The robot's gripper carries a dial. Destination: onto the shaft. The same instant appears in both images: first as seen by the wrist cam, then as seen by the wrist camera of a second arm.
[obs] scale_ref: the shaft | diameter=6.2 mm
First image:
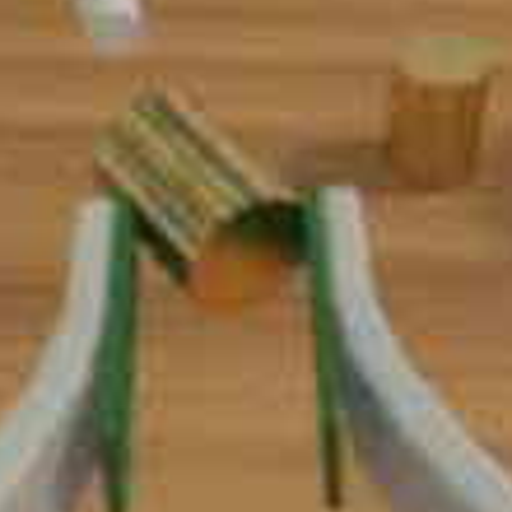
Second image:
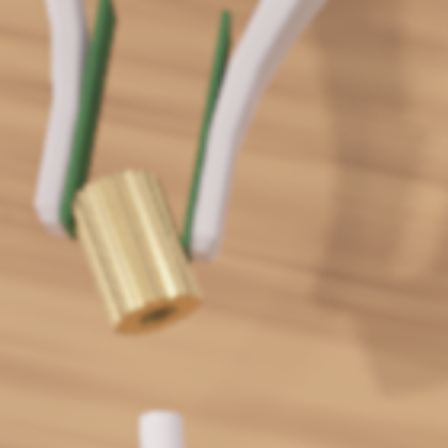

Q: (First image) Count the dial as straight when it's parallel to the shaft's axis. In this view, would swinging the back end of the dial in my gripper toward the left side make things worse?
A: No
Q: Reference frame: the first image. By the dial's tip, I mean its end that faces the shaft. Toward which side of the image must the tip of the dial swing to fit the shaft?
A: Right
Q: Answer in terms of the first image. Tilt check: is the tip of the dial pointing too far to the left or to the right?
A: left
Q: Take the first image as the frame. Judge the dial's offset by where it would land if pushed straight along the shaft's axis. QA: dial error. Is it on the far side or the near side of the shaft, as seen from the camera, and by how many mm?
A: Far side, 2 mm
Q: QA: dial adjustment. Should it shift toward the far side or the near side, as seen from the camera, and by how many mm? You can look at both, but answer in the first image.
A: Near side, 2 mm
